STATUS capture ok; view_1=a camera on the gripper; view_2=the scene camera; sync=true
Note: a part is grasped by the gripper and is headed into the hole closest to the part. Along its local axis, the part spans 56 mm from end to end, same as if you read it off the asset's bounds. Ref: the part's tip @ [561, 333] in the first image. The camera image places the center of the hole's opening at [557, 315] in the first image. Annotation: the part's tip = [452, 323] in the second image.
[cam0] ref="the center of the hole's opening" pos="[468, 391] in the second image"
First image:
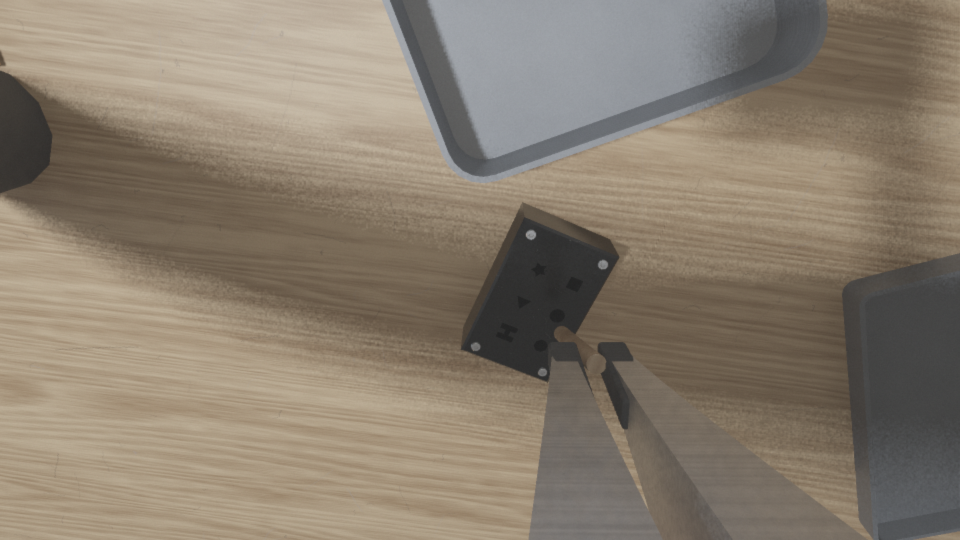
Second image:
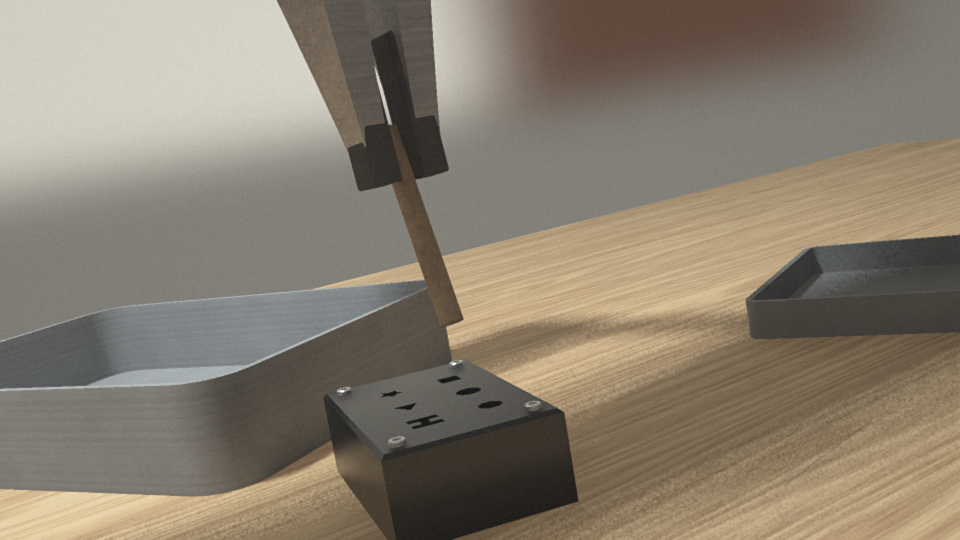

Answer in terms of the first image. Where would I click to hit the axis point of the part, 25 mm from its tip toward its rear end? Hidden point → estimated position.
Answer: [574, 345]
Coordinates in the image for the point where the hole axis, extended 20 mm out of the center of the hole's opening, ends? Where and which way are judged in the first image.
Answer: [562, 338]
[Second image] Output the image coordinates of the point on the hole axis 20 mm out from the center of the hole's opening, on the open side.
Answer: [455, 317]
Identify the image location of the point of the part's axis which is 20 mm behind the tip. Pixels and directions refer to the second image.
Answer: [428, 252]
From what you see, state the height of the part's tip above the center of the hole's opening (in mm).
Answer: 19
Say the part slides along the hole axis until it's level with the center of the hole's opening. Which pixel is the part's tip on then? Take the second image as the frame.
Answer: [464, 390]
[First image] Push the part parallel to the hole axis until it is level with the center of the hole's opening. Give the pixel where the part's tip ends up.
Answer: [557, 312]
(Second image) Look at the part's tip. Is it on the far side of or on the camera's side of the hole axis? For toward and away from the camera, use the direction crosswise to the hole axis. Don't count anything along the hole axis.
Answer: Far side
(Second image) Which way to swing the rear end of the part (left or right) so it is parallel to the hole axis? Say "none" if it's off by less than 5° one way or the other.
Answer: Right
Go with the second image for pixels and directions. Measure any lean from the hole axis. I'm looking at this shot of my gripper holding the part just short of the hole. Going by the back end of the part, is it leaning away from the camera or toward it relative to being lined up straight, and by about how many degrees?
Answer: Away from the camera, 19°
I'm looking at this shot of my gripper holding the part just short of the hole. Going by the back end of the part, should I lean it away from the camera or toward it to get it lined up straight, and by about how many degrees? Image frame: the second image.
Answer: Toward the camera, 19°
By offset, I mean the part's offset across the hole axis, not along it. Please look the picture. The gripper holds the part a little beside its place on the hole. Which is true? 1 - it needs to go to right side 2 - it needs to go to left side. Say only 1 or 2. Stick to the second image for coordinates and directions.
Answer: 1
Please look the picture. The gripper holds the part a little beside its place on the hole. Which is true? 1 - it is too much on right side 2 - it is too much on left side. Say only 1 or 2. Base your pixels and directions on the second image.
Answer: 2
